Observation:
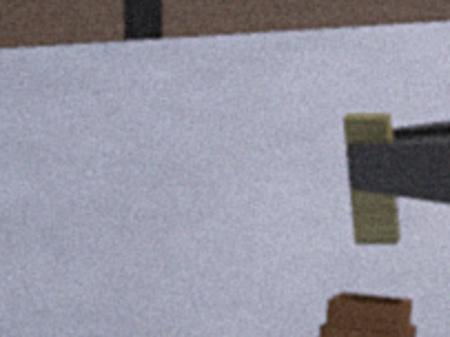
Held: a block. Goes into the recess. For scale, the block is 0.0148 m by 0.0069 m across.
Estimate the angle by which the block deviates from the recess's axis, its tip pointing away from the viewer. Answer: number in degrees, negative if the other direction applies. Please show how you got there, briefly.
If it were straight, the block would be seen about 82° from end-on
It's seen about 70° from end-on
Its tail end leans 82 - 70 = 12° toward the viewer, so its tip points away from the viewer
Final answer: 12
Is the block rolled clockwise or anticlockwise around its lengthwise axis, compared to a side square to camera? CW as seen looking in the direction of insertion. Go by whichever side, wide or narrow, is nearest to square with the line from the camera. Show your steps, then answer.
Across its tip, its midline runs from (356, 241) to (399, 241)
Square to the camera, that would run from (355, 243) to (399, 239)
So it's rolled about 16° clockwise
Final answer: clockwise
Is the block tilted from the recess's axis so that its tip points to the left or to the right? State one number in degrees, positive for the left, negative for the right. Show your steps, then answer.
Tip at (377, 241)
30 mm back along its center line: (370, 156)
If it were straight, that would be at (383, 153)
The difference has a component of 13.0 px to the left
At about 3.03 px/mm, that's 13.0 / 3.03 = 4.3 mm
Its tail end leans asin(4.3 / 30) = 8° that way, so its tip points to the right
Final answer: -8
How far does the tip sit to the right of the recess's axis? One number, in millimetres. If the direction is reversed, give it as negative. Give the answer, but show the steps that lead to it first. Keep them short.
Tip at (377, 241), recess at (370, 299)
Gap along the axis ≈ 20.0 mm
Pushed straight in, it lands at (373, 299)
Its miss has a component of 3.2 px to the right
Scale that way ≈ 2.97 px/mm
Offset = 3.2 / 2.97 = 1.1 mm
Final answer: 1.1
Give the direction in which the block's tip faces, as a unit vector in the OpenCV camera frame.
[0.03, 0.94, 0.33]
